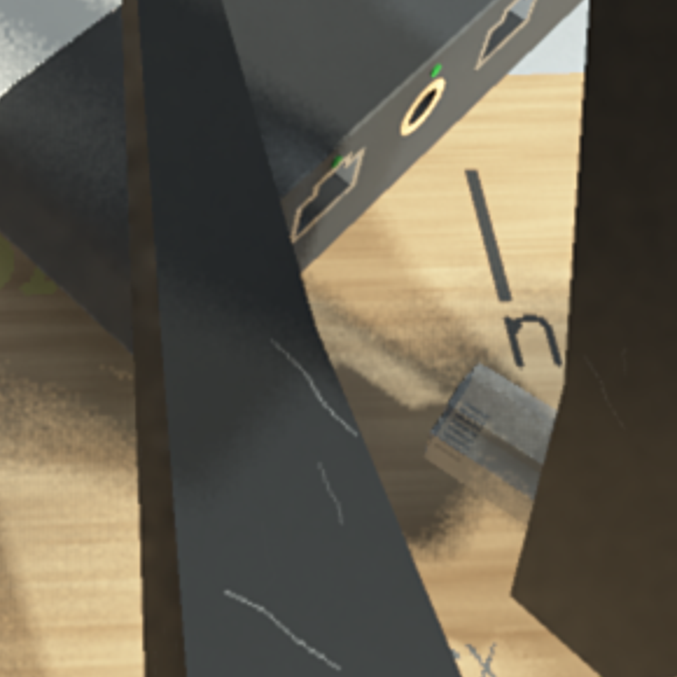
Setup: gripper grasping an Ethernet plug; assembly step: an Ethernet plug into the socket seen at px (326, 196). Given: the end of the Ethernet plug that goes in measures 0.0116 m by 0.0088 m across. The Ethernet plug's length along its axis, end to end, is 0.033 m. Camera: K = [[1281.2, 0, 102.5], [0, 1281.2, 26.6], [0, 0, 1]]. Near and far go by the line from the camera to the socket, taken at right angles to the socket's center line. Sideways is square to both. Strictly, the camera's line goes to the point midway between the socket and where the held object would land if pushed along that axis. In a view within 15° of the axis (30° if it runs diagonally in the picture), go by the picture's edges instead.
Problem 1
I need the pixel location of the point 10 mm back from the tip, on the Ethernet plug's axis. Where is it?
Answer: (525, 457)
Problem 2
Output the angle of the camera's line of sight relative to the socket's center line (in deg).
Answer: 75
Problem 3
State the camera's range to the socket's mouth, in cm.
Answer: 18.0 cm
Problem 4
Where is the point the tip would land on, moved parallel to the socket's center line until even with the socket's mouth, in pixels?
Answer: (264, 255)
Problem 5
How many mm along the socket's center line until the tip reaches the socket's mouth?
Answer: 29.9 mm
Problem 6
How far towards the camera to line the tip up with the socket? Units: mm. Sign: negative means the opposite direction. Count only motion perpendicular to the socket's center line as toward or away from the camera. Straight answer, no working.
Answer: -6.1
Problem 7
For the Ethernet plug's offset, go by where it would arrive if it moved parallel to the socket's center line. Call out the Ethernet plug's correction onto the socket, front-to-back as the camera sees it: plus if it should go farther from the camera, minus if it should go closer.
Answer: +6.1 mm
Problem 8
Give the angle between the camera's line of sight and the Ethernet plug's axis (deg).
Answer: 84
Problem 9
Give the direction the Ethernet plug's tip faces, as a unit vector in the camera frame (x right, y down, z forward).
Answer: [-0.77, -0.44, 0.46]
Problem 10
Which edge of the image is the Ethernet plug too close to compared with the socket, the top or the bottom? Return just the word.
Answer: bottom
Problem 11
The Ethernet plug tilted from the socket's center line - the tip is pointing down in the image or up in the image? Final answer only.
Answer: down
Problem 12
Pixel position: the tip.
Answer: (449, 408)
